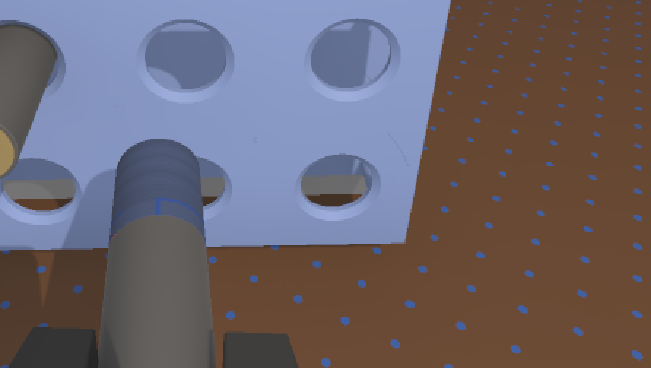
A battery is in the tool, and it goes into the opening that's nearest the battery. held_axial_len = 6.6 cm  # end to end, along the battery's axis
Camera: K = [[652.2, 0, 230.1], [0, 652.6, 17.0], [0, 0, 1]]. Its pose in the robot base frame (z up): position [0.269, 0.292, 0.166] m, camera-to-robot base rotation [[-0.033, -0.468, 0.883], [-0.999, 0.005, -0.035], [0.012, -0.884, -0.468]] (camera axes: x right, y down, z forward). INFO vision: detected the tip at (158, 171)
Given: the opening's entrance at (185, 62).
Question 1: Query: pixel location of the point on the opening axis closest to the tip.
(181, 138)

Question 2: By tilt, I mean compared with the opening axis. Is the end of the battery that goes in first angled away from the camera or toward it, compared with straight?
away

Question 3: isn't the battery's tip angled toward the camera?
no

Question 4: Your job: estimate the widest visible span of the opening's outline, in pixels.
83

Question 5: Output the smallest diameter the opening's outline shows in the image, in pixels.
70

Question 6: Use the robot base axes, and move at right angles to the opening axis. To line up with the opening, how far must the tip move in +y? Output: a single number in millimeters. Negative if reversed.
-5.3

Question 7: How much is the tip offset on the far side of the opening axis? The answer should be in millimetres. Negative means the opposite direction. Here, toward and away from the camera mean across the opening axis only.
9.6

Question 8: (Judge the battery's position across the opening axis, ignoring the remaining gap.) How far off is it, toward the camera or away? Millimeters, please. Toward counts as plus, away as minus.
-9.6 mm

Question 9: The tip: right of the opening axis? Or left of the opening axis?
Left

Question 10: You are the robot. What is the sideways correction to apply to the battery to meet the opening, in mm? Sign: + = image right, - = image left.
+4.5 mm

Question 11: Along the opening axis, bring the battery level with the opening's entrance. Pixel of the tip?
(165, 92)

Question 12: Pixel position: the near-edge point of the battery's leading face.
(160, 137)

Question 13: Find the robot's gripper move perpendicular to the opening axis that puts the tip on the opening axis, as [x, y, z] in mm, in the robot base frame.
[0.0, -5.3, 9.1]

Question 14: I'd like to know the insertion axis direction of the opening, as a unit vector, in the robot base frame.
[1.00, 0.00, 0.00]

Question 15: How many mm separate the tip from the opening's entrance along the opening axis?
30.6 mm

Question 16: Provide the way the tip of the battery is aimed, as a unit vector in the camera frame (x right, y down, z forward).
[-0.10, -0.42, 0.90]

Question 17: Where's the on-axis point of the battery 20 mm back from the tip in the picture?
(157, 237)

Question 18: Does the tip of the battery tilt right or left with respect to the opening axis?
Left

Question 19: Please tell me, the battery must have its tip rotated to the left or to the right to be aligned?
To the right.

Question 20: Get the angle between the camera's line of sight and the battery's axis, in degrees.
38

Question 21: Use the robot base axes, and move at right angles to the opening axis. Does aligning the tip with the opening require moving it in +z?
Yes

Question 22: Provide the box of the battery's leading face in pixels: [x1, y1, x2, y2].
[116, 137, 199, 204]

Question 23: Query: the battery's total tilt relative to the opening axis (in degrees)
5
